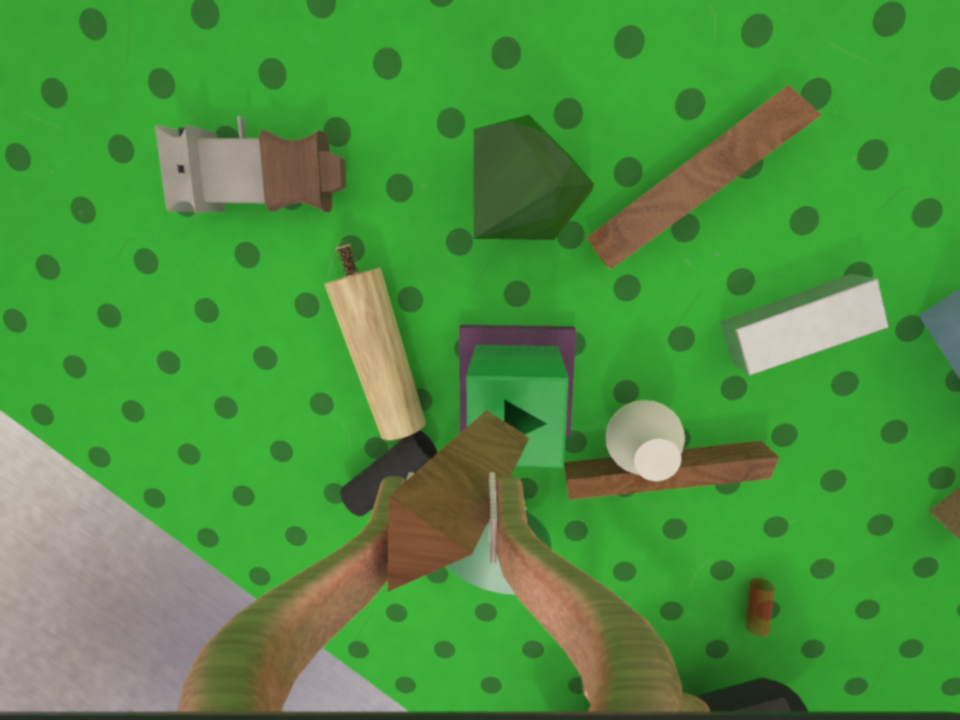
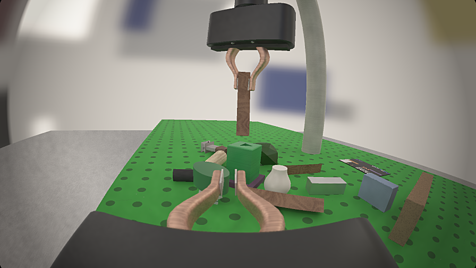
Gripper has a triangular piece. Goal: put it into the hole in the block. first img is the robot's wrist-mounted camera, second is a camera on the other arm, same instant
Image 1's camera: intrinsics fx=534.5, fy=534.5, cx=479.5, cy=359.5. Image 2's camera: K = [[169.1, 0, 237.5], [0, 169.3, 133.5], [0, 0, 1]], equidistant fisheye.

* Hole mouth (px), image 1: [518, 423]
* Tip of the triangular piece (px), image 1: [500, 436]
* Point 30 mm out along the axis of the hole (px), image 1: [518, 455]
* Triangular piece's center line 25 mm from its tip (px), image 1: [488, 451]
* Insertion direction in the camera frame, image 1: [0.06, -0.26, 0.96]
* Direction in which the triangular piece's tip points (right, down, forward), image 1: [0.20, -0.07, 0.98]
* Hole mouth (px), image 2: [245, 144]
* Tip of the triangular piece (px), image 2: [242, 135]
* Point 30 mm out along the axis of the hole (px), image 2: [247, 125]
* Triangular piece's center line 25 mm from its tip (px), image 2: [242, 119]
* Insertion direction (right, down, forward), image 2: [-0.07, 0.98, 0.17]
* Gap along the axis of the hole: 13.2 mm
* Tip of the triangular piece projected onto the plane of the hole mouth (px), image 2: [241, 144]
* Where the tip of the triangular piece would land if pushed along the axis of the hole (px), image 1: [501, 423]
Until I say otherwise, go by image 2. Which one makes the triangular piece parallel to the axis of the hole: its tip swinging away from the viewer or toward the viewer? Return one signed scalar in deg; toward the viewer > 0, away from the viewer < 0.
-13
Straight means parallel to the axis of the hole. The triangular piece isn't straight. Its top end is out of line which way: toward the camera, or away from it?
away
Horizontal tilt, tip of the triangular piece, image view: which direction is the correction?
Left
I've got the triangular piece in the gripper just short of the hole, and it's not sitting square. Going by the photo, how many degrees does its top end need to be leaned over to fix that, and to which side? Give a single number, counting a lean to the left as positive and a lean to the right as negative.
-3°
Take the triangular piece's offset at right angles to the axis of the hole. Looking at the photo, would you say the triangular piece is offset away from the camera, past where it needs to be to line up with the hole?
Yes
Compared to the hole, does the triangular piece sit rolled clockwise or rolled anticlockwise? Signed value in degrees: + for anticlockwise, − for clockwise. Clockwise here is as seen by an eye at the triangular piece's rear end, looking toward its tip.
0
